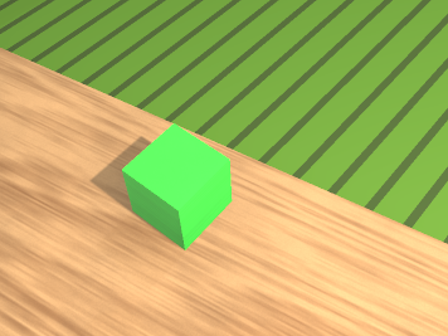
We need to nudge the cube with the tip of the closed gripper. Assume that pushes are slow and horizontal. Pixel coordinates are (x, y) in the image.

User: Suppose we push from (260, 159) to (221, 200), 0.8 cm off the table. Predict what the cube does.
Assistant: It slides, and turns clockwise by about 35° (seen from above).
